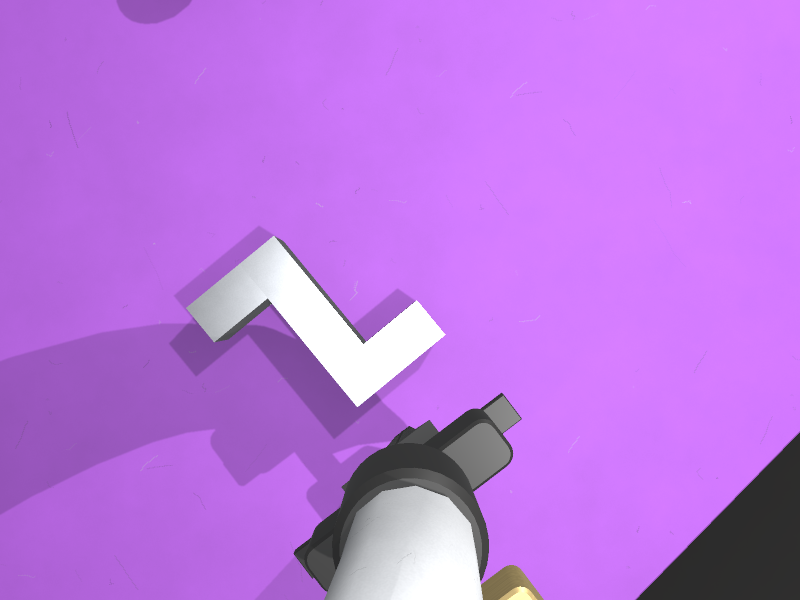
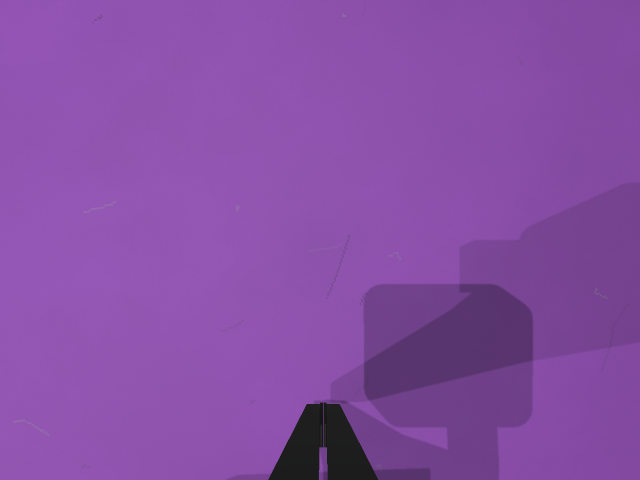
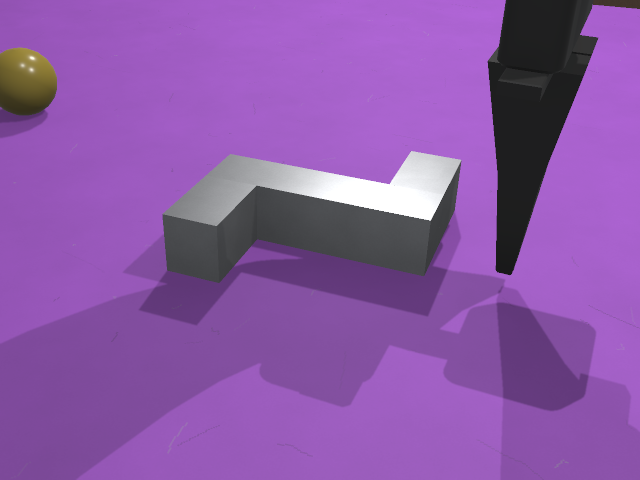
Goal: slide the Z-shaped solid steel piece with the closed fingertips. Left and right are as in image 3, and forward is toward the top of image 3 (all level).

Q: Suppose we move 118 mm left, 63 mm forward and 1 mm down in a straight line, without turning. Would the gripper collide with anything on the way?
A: Yes
